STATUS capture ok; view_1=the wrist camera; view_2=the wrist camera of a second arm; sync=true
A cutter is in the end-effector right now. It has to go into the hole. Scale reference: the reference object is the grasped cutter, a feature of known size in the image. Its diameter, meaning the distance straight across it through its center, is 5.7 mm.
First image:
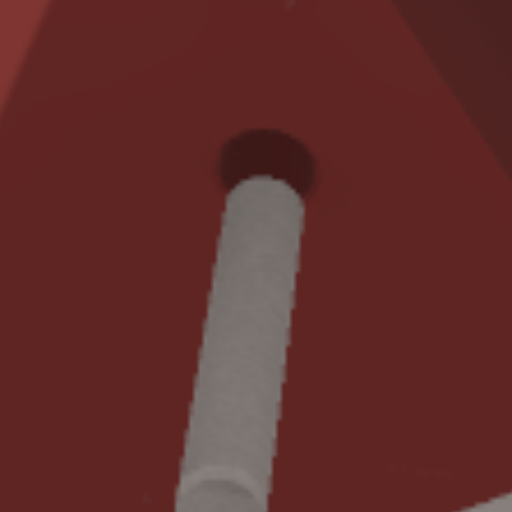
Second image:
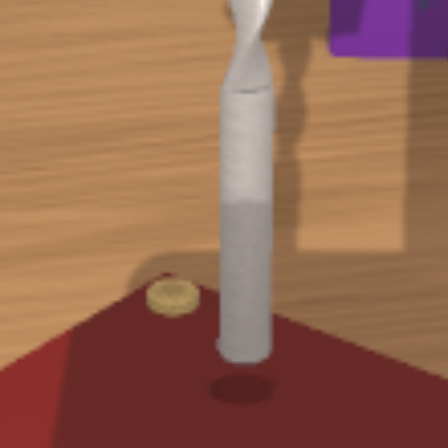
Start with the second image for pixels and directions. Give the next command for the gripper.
It's lined up and straight, so push it straight in.
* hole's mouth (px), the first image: (266, 173)
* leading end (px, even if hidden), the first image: (265, 205)
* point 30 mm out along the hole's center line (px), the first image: (228, 432)
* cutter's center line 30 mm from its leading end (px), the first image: (226, 473)
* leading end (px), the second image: (244, 354)
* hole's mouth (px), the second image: (241, 386)
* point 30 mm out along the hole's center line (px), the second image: (244, 145)
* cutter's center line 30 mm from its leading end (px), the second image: (247, 110)
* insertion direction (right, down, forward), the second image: [-0.02, 0.89, 0.46]
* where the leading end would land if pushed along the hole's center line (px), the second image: (244, 385)
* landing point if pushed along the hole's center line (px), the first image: (269, 174)
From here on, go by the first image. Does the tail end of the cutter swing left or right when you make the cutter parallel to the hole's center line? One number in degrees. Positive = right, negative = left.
0
